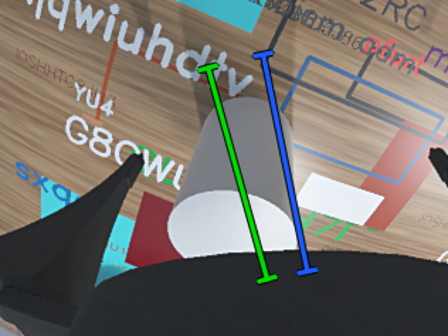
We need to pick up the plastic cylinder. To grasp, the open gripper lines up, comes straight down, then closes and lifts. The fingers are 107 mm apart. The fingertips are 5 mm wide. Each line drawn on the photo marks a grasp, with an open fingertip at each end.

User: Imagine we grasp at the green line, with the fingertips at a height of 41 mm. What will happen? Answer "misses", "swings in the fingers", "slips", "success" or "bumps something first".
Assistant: success
